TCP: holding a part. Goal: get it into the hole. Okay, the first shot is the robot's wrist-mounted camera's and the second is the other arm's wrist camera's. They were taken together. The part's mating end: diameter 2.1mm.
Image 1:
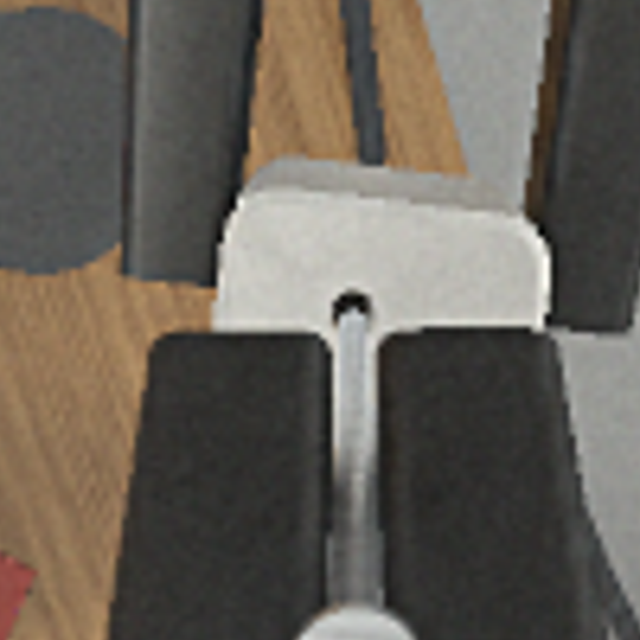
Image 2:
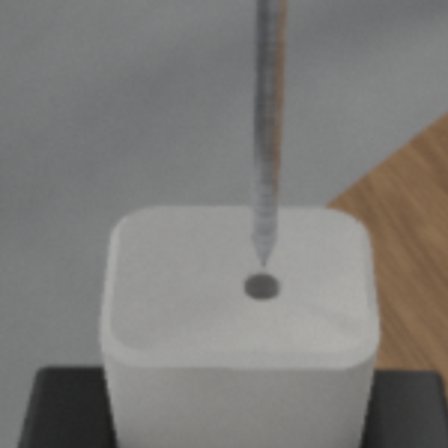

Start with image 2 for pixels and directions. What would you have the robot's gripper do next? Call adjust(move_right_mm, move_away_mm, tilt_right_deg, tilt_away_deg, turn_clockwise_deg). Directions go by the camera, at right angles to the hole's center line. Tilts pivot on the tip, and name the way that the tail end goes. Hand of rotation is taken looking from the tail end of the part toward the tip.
adjust(0.0, 0.0, 0, 0, 0)
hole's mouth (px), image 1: [353, 313]
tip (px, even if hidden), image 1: [353, 319]
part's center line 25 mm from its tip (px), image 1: [354, 384]
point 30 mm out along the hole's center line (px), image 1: [354, 392]
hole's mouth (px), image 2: [262, 285]
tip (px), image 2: [263, 265]
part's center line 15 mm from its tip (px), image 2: [267, 126]
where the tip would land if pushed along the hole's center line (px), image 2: [262, 285]
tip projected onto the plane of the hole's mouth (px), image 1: [353, 313]
